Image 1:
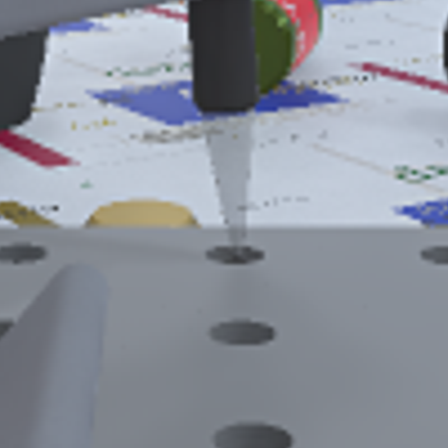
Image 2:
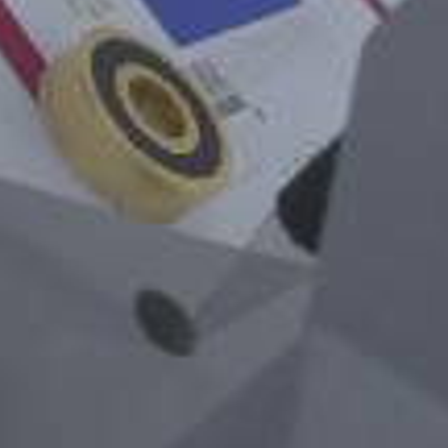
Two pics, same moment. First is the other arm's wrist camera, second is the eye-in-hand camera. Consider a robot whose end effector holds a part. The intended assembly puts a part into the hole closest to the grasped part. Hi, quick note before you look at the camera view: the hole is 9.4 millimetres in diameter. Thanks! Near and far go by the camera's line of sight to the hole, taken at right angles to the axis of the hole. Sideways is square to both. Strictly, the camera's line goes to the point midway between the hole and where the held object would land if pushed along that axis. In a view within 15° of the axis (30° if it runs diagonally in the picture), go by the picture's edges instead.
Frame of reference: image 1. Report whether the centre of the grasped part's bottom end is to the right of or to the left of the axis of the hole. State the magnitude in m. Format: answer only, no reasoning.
Right, 0.001 m

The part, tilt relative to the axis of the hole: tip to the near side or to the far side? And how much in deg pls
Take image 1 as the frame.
Near side, 3.1°

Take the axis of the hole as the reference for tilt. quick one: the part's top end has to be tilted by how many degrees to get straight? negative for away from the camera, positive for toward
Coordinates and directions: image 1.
+3.1°

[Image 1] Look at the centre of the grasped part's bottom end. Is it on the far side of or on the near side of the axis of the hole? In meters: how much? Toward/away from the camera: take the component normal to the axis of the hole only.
Near side, 0.003 m

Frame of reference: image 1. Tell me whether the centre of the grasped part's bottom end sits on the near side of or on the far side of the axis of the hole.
Near side

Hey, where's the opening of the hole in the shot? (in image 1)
(234, 254)

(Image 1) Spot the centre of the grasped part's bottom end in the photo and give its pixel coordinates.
(238, 256)

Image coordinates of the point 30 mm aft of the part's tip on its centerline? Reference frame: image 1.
(223, 61)

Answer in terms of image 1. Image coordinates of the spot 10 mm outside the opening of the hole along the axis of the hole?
(234, 191)

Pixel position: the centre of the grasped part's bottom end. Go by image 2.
(182, 343)

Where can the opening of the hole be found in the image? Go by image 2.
(166, 322)

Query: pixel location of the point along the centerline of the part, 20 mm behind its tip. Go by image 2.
(292, 244)

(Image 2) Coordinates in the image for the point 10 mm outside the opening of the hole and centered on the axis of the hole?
(225, 280)

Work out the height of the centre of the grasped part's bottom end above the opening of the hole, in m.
0.001 m

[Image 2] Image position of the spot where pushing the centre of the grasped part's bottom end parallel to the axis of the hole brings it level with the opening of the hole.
(177, 346)

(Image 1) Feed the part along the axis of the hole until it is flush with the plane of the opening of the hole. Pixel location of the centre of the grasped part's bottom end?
(238, 261)
